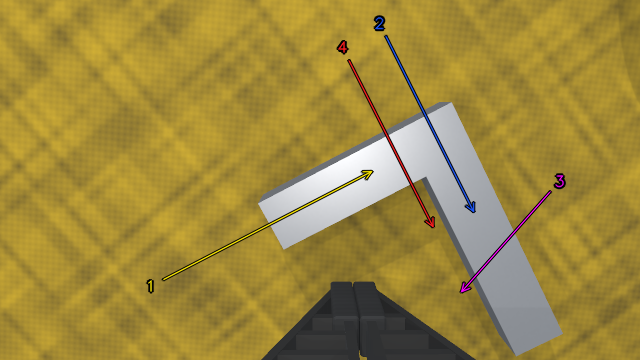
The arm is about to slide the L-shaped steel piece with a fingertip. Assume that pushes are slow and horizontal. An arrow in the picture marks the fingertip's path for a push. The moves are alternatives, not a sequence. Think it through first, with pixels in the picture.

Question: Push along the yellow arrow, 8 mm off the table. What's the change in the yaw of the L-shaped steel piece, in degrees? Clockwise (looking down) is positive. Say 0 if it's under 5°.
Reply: Center of mass: (426, 212)
Path: (163, 279) to (371, 171)
Looking along the push, its line passes 18 mm left of the center of mass.
Pushing on the left turns it clockwise.
Answer: 23

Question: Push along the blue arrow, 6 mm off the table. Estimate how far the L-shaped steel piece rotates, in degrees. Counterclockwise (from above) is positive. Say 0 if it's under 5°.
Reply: Center of mass: (426, 212)
Path: (385, 36) to (473, 211)
Looking along the push, its line passes 12 mm left of the center of mass.
Pushing on the left turns it clockwise.
Answer: -37
